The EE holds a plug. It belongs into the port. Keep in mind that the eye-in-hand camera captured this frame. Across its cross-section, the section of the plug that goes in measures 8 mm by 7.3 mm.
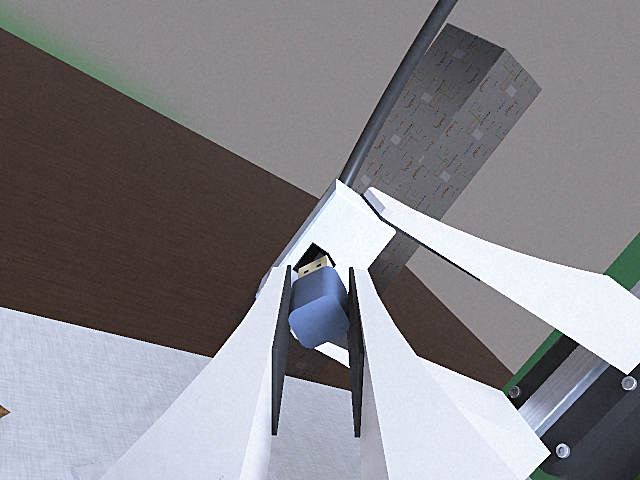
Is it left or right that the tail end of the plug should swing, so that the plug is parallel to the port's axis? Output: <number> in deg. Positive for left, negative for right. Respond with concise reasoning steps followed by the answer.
Leading end at [319, 273]
30 mm back along its center line: [319, 320]
If it were straight, that would be at [313, 319]
The difference has a component of 5.3 px right
At about 4.77 px/mm, that's 5.3 / 4.77 = 1.1 mm
Its tail end leans asin(1.1 / 30) = 2° that way, so its leading end points left
Answer: 2
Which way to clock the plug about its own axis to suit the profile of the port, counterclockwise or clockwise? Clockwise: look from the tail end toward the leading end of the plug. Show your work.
Across its leading end, its midline runs from [305, 280] to [333, 266]
Matched to the port, that would run from [310, 285] to [328, 261]
So it's rolled about 27° clockwise
Answer: Counterclockwise
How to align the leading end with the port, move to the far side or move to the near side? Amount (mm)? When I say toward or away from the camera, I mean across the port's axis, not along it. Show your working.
Leading end at [319, 273], port at [315, 265]
Gap along the axis ≈ 4.9 mm
Pushed straight in, it lands at [319, 267]
Its miss has a component of 2.0 px to the far side
Scale that way ≈ 3.59 px/mm
Offset = 2.0 / 3.59 = 0.6 mm
Answer: Near side, 0.6 mm
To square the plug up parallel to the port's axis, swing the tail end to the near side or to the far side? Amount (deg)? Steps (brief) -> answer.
Leading end at [319, 273]
30 mm back along its center line: [319, 320]
If it were straight, that would be at [313, 319]
The difference has a component of 0.1 px to the far side
At about 4.42 px/mm, that's 0.1 / 4.42 = 0.0 mm
Its tail end leans asin(0.0 / 30) = 0° that way
Answer: 0 degrees
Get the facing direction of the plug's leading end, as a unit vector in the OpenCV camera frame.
[0.00, -0.27, 0.96]
